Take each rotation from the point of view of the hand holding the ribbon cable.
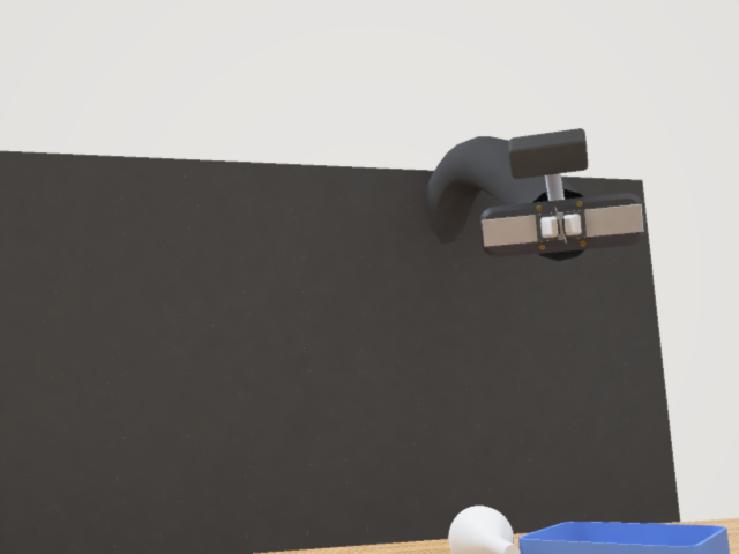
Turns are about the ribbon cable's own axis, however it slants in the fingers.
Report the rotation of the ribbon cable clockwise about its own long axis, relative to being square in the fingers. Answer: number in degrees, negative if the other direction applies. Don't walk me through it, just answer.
12

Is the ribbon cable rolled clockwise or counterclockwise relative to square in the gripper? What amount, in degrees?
12° clockwise
